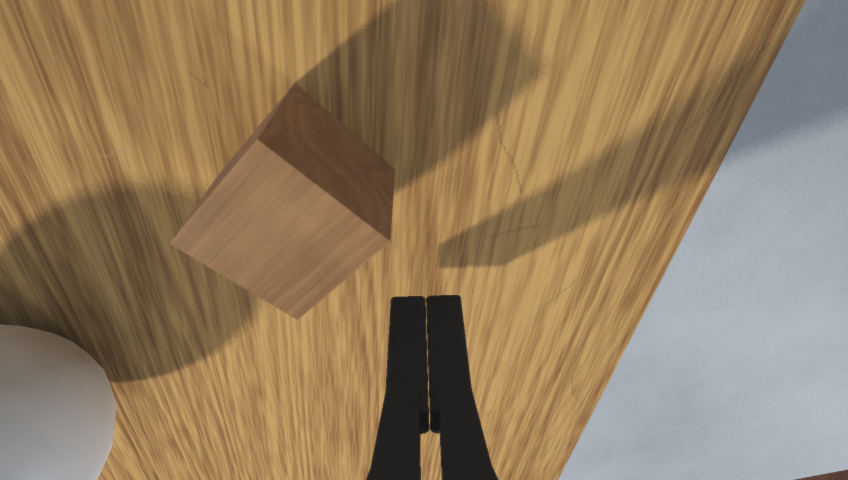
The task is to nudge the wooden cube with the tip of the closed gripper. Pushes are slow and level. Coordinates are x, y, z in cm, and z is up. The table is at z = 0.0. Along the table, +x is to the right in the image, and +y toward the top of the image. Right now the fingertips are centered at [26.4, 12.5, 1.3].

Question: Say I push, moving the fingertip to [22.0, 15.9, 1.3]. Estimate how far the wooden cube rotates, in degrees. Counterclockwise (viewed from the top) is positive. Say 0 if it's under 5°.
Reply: -53
